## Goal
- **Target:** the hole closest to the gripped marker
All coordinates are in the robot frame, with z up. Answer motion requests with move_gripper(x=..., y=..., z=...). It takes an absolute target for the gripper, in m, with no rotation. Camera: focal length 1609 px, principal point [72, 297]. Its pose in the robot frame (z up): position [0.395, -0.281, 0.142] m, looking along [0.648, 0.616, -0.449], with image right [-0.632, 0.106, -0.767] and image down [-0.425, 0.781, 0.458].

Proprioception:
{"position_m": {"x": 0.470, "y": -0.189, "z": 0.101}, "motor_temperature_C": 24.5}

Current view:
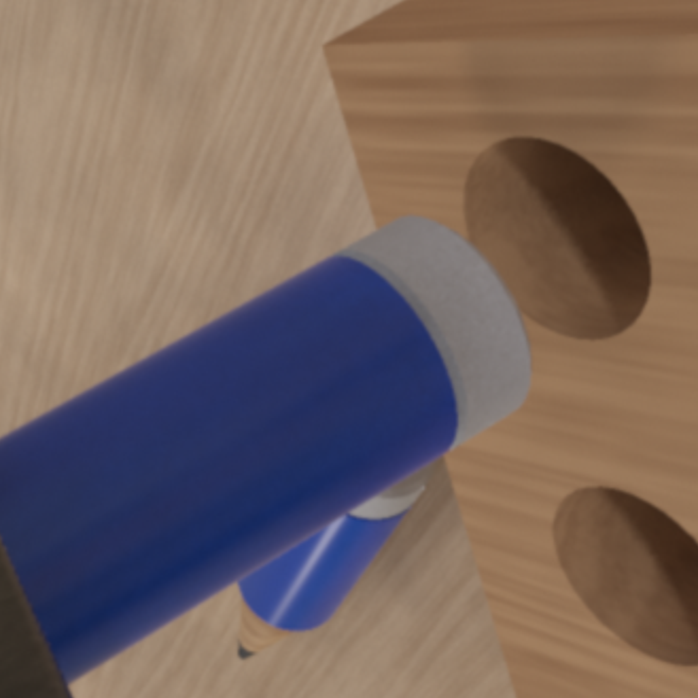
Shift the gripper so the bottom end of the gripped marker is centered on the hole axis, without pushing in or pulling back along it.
move_gripper(x=0.468, y=-0.192, z=0.101)
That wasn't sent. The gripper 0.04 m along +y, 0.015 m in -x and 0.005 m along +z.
move_gripper(x=0.455, y=-0.149, z=0.106)
